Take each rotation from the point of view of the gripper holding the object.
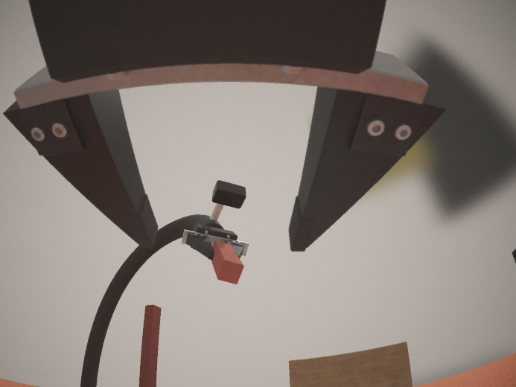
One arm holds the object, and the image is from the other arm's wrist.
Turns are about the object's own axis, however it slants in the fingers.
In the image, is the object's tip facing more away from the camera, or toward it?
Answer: toward
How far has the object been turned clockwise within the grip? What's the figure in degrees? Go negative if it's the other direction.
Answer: -6
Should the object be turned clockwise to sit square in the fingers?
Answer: yes
